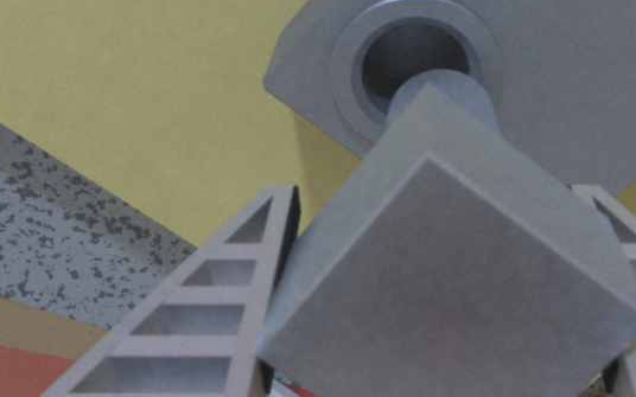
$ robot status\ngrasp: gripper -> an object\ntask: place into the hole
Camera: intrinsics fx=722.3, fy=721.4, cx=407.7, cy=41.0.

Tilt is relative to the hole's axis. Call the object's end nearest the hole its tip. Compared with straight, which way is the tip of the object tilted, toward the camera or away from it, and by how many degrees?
Away from the camera, 6.7°
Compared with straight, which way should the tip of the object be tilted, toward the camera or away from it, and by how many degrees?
Toward the camera, 6.7°
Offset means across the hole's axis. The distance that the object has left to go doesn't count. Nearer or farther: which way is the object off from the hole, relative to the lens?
Farther
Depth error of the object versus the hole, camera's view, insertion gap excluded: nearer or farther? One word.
farther
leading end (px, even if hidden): (441, 116)
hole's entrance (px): (416, 78)
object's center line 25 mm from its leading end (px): (443, 172)
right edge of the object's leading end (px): (483, 111)
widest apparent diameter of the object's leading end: 85 px
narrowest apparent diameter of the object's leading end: 79 px
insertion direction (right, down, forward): [-0.03, -0.36, 0.93]
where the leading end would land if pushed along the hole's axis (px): (439, 105)
